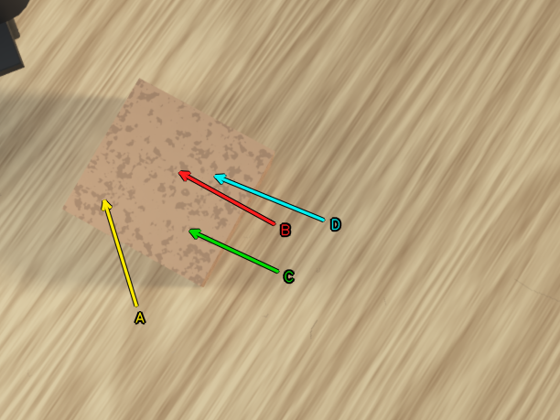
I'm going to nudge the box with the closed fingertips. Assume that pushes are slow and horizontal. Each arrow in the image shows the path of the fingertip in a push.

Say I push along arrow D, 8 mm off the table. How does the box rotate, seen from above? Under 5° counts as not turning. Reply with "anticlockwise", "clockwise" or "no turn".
anticlockwise
